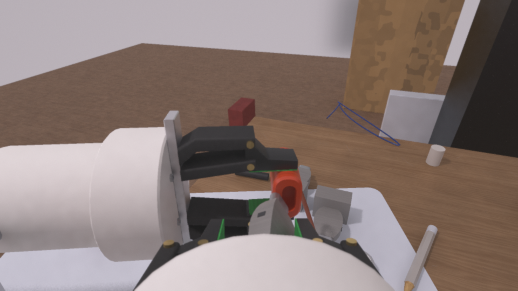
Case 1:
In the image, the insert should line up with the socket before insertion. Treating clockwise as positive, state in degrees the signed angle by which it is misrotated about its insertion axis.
-29°
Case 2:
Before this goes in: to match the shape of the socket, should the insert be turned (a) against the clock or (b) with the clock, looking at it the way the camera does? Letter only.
b
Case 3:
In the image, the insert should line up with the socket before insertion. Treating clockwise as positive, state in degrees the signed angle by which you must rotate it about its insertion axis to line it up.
+29°
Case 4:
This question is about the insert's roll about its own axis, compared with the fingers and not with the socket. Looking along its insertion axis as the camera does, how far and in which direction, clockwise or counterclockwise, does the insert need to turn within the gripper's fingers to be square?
It needs to turn 30° clockwise in the fingers.
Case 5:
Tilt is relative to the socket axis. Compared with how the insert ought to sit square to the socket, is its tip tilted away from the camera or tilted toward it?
Toward it
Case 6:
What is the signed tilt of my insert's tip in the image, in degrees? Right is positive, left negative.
9°
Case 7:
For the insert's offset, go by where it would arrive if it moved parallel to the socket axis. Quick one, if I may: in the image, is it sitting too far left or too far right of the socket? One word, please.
left
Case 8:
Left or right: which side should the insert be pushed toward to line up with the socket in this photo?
right
